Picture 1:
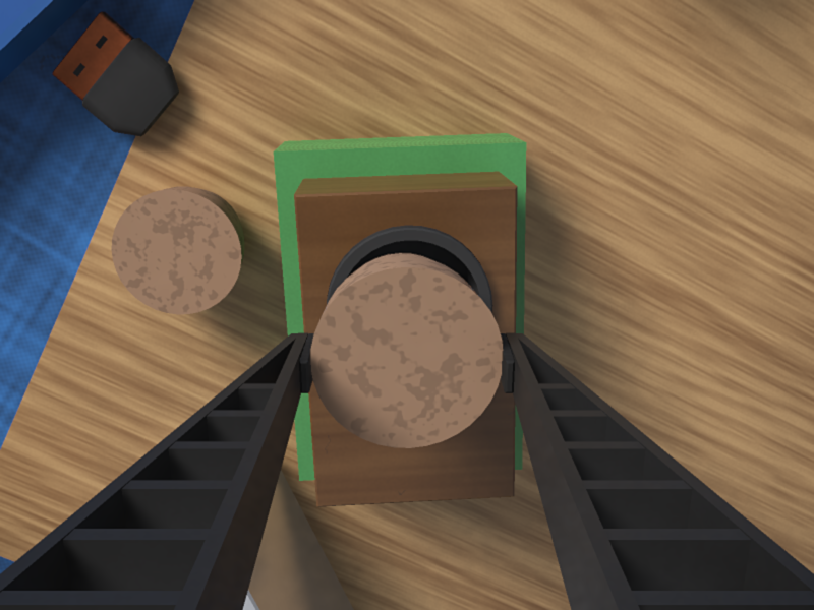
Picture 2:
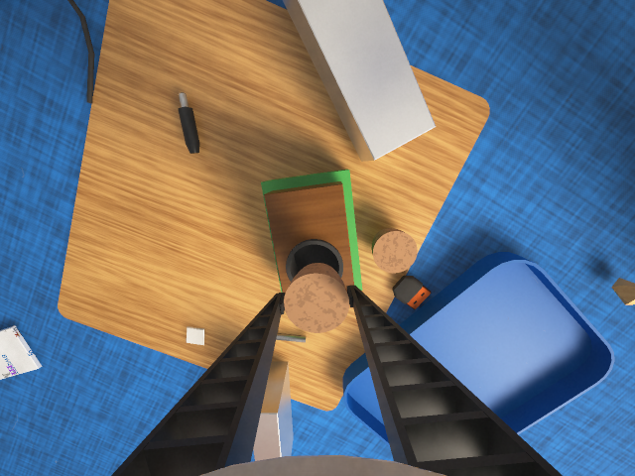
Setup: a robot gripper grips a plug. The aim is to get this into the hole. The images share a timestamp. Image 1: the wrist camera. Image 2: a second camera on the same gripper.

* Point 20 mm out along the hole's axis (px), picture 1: [414, 338]
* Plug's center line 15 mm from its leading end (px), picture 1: [404, 342]

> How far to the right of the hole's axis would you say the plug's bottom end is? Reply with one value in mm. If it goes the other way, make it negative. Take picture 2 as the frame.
3.3
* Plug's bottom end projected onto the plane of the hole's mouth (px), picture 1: [398, 294]
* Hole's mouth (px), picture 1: [409, 310]
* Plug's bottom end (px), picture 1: [401, 318]

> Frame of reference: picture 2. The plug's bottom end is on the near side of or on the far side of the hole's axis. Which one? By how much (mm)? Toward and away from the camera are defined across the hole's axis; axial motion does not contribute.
Far side, 3.2 mm

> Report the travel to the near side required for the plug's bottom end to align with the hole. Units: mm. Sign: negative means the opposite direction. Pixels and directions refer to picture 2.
3.2
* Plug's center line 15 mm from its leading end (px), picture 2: [317, 295]
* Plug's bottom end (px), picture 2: [318, 284]
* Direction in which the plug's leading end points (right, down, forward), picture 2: [0.04, -0.25, 0.97]
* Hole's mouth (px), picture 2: [314, 268]
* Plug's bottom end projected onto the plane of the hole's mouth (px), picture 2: [319, 273]
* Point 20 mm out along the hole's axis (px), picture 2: [312, 280]
